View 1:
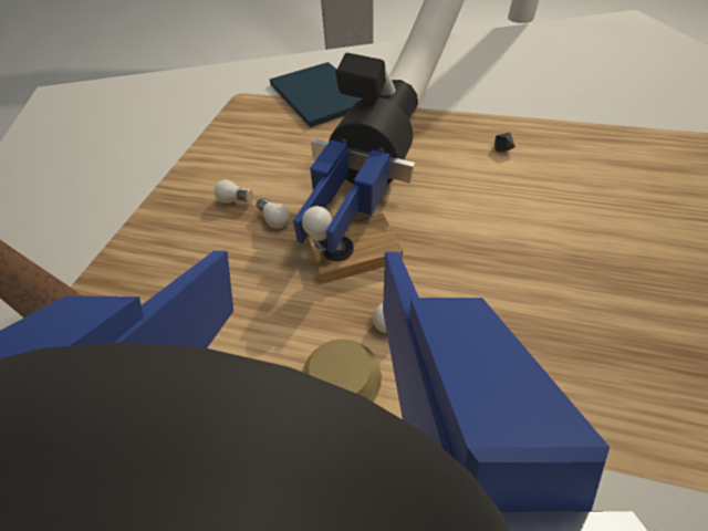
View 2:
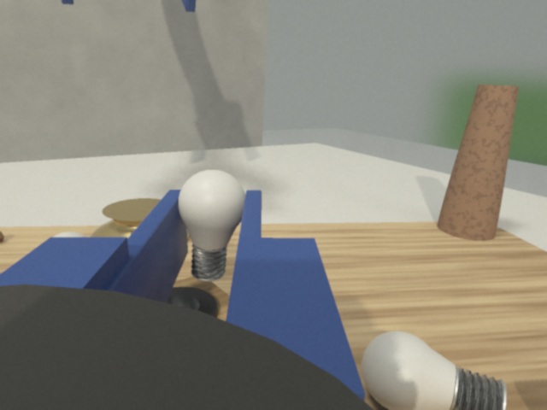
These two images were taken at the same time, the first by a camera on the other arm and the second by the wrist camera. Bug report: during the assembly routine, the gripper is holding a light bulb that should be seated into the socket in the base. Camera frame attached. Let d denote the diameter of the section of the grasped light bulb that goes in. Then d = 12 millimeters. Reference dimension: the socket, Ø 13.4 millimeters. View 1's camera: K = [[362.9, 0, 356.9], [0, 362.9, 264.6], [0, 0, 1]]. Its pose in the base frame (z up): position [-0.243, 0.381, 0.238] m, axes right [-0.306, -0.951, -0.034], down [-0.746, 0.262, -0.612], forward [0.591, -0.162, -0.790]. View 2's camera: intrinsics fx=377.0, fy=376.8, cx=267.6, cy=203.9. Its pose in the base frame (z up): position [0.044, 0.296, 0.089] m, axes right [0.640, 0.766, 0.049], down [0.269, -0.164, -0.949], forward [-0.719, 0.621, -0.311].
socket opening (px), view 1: (337, 246)
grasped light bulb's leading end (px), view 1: (322, 245)
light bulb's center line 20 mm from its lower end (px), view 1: (318, 227)
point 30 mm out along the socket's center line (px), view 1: (334, 220)
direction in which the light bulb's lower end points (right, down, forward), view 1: [0.09, 0.63, 0.77]
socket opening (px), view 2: (178, 306)
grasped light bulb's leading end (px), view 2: (208, 273)
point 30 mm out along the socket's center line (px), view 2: (176, 220)
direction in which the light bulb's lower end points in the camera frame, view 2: [-0.11, 0.94, 0.31]
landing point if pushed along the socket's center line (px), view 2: (208, 293)
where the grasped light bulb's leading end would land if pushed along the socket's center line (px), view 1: (323, 251)
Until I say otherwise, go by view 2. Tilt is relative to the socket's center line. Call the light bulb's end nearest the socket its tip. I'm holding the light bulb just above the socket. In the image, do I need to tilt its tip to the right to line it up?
Yes
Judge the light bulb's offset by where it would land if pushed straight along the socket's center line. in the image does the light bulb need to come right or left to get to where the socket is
left
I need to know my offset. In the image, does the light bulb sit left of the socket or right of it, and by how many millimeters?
Right of it, 9.8 mm
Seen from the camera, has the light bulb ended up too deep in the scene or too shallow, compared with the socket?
Too deep
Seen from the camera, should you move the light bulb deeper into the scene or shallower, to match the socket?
Shallower
